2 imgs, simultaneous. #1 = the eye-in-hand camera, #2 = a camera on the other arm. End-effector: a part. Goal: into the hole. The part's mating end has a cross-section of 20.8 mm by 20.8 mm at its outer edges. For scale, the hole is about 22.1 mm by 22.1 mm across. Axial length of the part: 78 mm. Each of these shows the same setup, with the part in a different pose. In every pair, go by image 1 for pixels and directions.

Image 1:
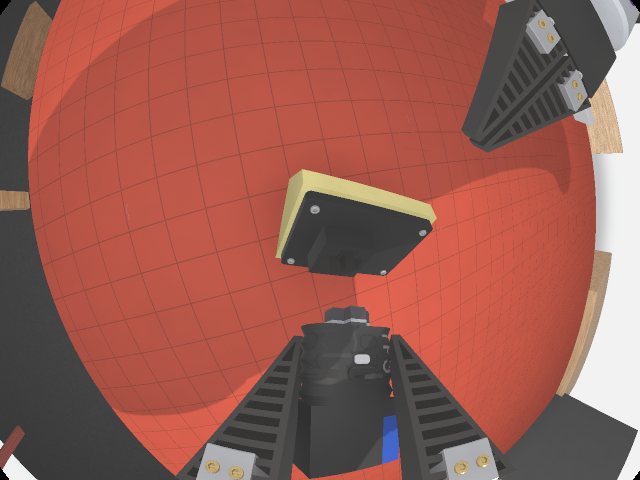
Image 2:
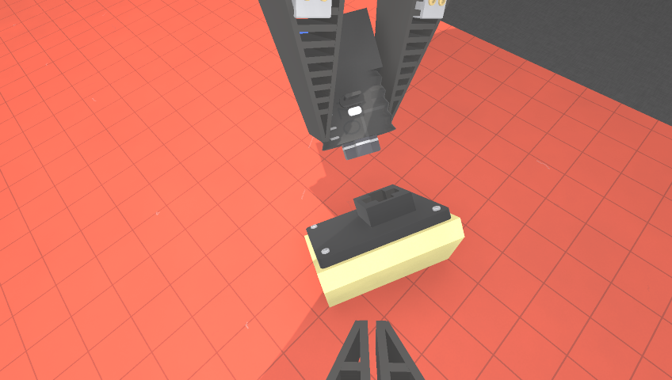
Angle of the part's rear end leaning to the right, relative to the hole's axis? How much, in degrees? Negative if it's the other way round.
-6.3

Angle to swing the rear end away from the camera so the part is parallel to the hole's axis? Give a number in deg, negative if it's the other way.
-6.0

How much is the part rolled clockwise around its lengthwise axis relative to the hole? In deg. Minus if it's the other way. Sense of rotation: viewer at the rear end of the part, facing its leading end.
+4.5

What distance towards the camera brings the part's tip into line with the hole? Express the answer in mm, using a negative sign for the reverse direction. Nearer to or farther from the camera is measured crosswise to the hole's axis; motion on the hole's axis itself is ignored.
+5.2

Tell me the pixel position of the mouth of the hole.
[341, 262]

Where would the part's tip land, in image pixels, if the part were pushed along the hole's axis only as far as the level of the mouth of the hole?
[341, 267]

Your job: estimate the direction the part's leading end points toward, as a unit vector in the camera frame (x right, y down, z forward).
[0.02, -0.86, 0.50]

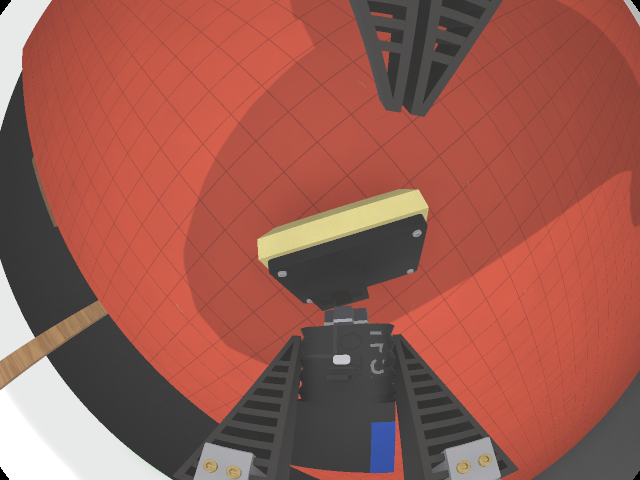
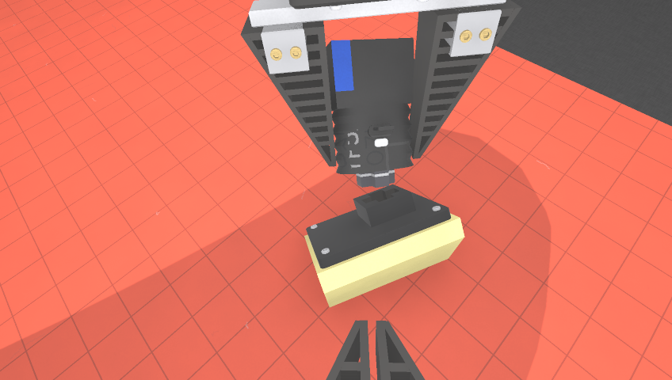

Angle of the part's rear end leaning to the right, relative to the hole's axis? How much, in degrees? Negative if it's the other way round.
-12.3

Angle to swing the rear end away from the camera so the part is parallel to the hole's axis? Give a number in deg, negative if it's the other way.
-1.0

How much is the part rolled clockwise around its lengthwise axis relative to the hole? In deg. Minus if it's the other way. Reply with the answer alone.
-2.1

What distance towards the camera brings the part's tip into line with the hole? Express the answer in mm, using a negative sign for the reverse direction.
-2.2

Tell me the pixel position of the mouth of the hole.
[341, 298]

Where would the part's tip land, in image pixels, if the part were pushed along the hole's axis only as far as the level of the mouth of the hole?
[343, 296]

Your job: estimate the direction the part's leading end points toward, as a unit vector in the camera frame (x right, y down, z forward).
[0.02, -0.86, 0.50]
